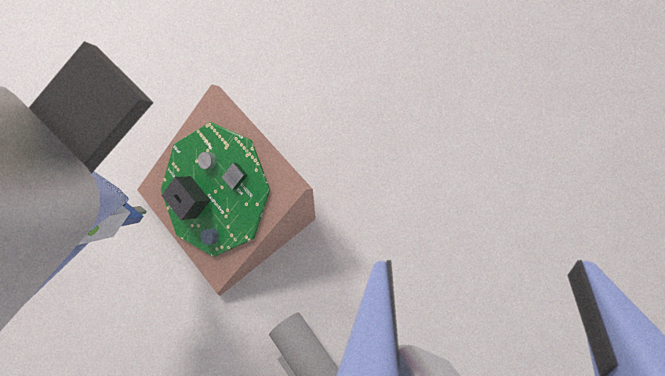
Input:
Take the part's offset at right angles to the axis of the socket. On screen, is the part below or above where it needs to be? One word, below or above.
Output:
below

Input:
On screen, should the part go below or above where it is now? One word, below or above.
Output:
above

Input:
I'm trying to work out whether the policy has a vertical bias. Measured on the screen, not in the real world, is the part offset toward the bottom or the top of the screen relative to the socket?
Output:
Bottom

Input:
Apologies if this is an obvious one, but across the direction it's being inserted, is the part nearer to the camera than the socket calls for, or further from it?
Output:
further

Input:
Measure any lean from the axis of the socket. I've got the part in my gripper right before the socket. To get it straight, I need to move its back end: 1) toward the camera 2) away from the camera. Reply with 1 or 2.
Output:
2
